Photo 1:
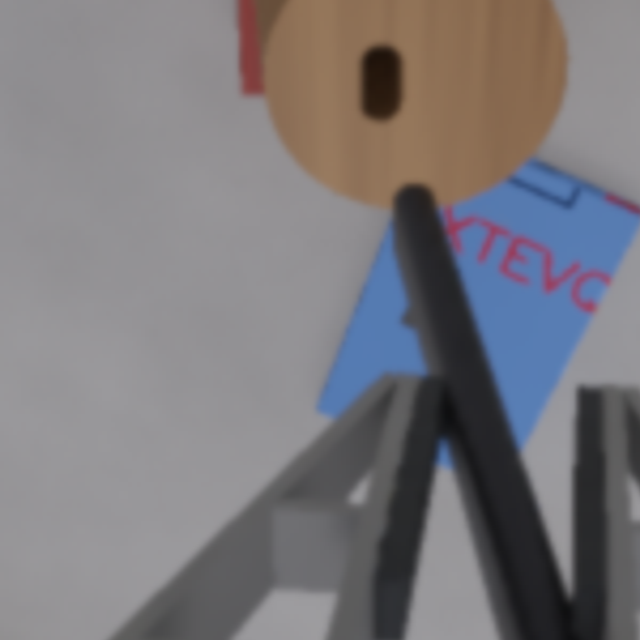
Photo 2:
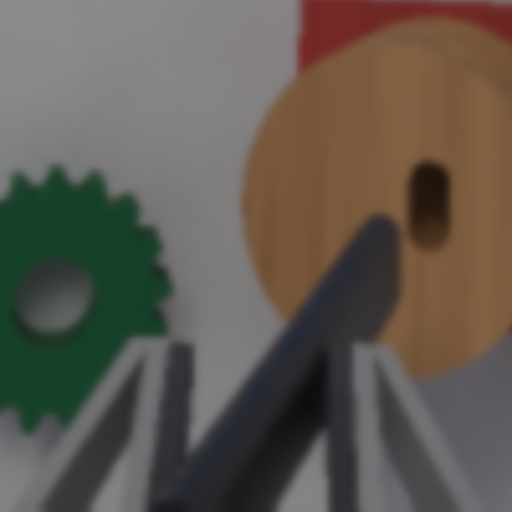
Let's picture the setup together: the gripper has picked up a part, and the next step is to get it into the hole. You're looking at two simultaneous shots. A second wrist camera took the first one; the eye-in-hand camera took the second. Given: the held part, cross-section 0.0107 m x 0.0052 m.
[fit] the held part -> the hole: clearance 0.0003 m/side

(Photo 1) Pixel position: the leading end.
[414, 224]
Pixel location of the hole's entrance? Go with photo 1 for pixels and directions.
[381, 83]
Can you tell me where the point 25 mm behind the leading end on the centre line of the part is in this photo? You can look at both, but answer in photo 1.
[446, 332]
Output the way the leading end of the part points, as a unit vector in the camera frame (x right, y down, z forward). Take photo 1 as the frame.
[-0.18, -0.54, 0.82]
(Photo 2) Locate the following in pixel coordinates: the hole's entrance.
[428, 206]
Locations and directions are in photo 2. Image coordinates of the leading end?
[380, 263]
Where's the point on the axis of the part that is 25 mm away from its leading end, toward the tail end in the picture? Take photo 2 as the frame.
[333, 334]
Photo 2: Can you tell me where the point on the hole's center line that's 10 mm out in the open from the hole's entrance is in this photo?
[416, 220]
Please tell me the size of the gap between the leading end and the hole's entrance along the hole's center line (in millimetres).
36 mm
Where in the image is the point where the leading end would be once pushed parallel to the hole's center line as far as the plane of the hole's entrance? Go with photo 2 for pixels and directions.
[429, 207]
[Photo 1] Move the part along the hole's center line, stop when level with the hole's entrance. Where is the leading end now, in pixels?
[381, 82]
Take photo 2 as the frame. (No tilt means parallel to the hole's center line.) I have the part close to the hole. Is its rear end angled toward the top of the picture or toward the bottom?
Bottom
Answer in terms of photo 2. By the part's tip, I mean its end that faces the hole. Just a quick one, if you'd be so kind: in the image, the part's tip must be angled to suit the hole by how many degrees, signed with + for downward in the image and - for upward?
+5°
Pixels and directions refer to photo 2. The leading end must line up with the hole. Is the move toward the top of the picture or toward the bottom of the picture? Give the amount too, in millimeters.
0 mm
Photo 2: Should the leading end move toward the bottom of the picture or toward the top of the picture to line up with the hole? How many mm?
0 mm
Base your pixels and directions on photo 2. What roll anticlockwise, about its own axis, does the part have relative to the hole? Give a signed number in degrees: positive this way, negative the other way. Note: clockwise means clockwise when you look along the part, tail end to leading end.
2
